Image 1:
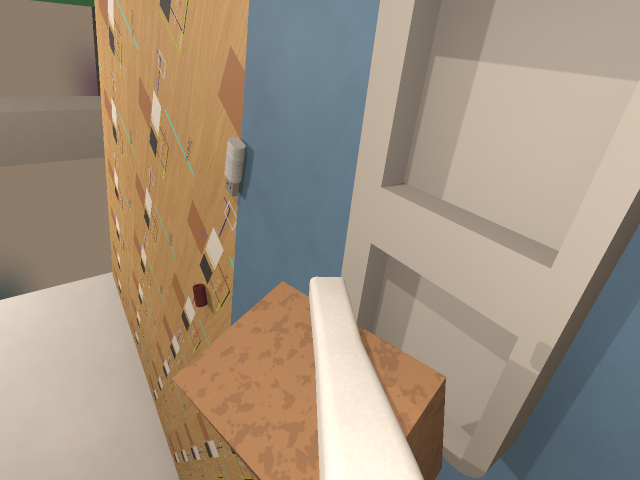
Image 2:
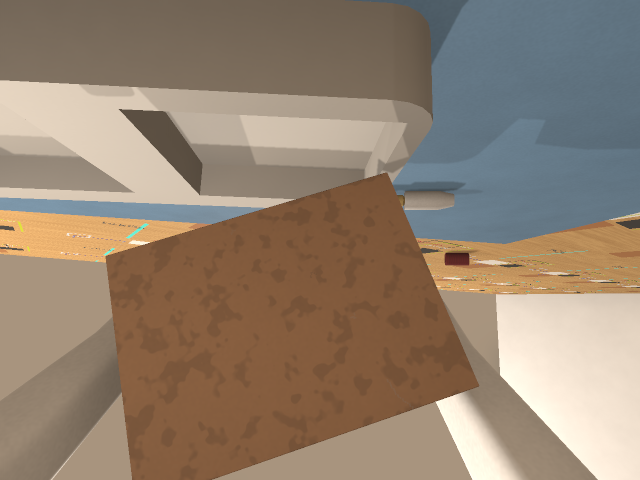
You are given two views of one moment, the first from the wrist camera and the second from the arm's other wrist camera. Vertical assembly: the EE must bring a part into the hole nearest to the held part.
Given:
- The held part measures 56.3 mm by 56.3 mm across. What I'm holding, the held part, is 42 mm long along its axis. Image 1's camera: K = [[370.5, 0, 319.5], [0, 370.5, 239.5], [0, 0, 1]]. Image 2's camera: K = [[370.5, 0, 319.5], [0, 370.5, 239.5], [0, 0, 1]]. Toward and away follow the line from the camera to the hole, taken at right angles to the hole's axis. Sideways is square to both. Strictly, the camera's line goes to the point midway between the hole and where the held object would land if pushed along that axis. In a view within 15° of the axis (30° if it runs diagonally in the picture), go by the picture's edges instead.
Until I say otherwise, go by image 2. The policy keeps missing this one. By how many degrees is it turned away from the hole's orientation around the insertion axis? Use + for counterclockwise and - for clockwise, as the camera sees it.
3°
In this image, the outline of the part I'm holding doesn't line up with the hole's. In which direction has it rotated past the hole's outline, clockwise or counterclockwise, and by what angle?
Counterclockwise, 3°.
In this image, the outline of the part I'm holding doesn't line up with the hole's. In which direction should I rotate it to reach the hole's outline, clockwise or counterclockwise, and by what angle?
Clockwise, 3°.
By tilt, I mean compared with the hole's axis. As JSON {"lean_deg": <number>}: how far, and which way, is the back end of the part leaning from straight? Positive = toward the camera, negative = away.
{"lean_deg": 13}
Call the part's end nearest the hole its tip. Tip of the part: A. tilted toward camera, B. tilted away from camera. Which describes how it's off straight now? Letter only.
B
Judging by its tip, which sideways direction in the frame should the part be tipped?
Right
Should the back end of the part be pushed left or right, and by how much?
Left, 18°
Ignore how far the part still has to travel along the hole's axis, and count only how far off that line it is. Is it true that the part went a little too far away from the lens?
Yes
